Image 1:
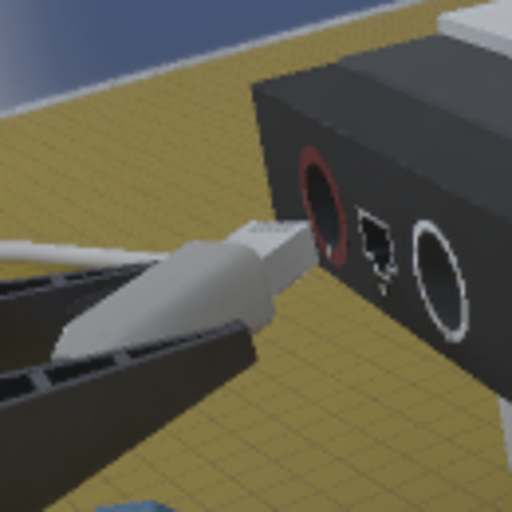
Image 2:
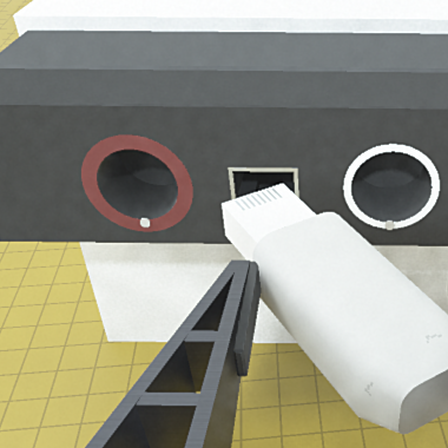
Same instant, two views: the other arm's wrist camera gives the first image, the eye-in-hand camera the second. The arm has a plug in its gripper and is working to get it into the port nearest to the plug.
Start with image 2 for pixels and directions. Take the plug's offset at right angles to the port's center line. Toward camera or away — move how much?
4 mm away from the camera.
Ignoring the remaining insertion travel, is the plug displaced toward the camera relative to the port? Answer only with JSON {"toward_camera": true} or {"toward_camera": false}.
{"toward_camera": true}
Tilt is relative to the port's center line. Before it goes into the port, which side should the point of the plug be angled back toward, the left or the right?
It should be angled back toward the right.
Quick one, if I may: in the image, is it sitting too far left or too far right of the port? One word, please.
left
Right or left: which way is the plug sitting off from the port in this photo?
left
